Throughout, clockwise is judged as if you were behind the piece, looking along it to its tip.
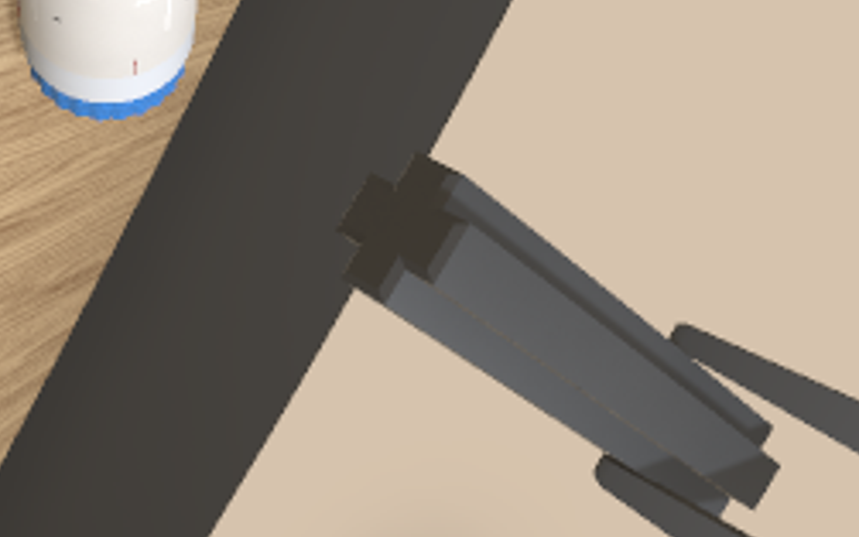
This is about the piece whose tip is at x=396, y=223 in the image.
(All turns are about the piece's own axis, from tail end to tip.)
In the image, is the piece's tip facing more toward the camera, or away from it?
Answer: toward
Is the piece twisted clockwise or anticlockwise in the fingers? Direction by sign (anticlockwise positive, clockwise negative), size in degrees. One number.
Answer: -2.6
